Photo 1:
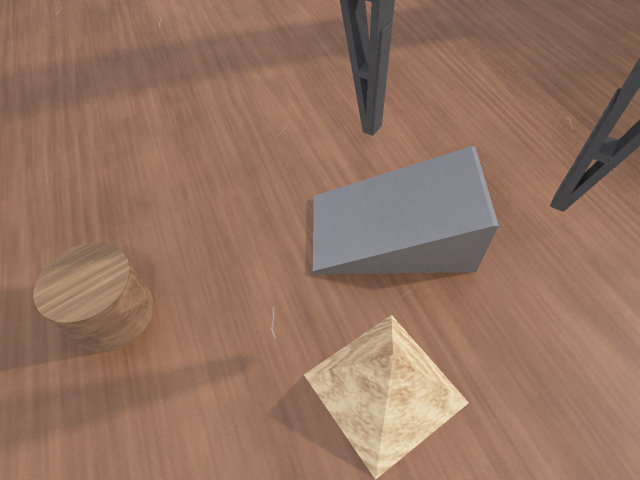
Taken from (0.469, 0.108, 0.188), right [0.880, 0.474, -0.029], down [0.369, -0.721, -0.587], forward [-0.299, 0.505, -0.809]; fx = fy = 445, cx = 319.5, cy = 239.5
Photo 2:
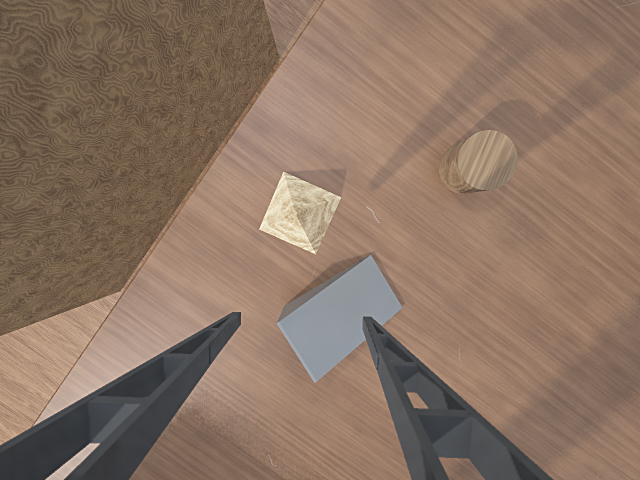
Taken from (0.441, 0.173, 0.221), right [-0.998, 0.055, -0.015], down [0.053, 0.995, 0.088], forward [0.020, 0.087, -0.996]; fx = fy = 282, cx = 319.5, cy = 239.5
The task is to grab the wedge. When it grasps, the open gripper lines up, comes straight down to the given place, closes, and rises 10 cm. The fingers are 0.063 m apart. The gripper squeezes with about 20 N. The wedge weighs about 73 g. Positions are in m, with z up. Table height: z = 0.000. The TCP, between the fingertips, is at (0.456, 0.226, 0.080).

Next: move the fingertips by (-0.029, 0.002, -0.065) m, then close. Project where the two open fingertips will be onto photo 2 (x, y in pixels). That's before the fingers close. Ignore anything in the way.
(305, 287) and (390, 290)

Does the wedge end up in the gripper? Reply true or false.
false
